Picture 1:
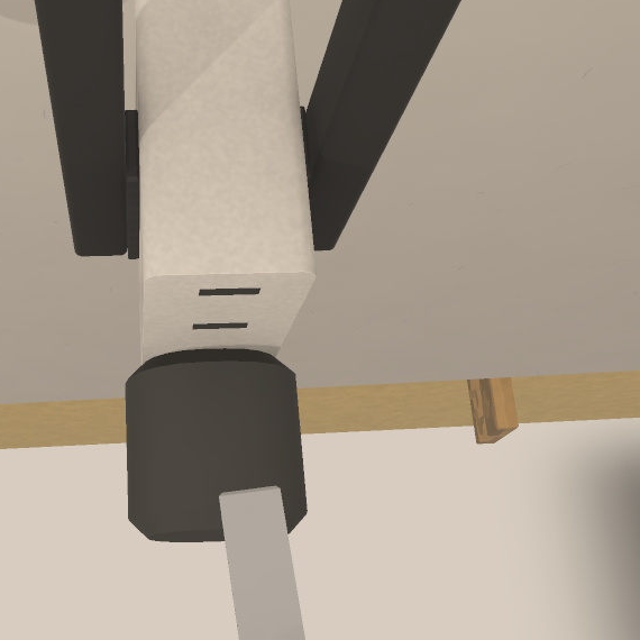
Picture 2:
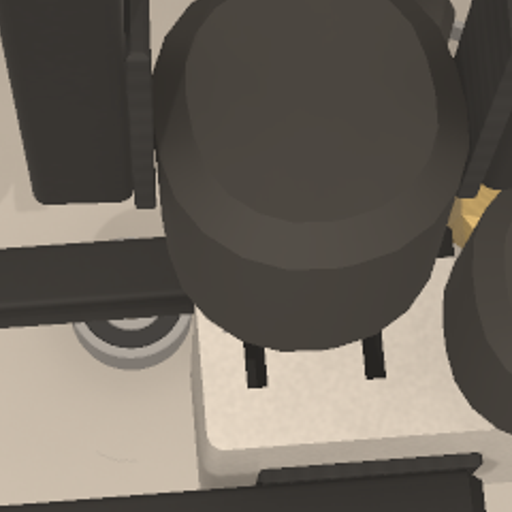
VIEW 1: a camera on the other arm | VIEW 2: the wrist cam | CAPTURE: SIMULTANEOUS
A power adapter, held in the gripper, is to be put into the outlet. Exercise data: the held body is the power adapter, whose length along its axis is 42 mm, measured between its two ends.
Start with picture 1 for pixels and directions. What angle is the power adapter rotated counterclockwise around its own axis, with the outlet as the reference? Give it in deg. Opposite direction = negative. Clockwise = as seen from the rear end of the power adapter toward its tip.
6

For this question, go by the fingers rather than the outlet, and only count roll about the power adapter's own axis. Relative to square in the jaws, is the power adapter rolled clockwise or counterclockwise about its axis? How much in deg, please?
counterclockwise, 8°

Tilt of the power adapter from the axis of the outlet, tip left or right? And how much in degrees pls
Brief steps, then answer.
Tip at (248, 498)
10 mm back along its center line: (262, 593)
If it were straight, that would be at (254, 594)
The difference has a component of 8.3 px right
At about 9.51 px/mm, that's 8.3 / 9.51 = 0.9 mm
Its rear end leans asin(0.9 / 10) = 5° that way, so its tip points left
Final answer: left, 5°

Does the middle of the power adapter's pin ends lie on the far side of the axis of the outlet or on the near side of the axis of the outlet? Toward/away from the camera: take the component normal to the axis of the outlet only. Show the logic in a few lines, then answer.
Picture 1: tip at (248, 498), outlet at (224, 309)
Picture 2: tip at (291, 290), outlet at (313, 351)
Let g be the gap along the axis, d the offset away from picture 1's camera, and s the offset to the right in picture 1
s ≈ 1.3 mm
In picture 1 it looks 20.8 mm out along the axis: 0.95 g + 0.32 d = 20.8
In picture 2 it looks -3.9 mm across the axis (right is positive): 0.85 d - 0.52 s = -3.9
Solving: g = 23.2 mm, d = -3.8 mm
Final answer: near side
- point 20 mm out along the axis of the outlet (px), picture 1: (234, 474)
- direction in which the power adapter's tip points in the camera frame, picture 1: [-0.12, -0.93, 0.35]
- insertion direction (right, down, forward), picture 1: [-0.03, -0.94, 0.33]
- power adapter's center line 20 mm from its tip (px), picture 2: (299, 210)
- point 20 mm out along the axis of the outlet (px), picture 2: (330, 304)
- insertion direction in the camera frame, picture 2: [-0.03, 0.25, 0.97]
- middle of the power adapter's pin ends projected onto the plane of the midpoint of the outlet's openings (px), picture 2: (276, 346)
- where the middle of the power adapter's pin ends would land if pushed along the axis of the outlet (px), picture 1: (234, 298)
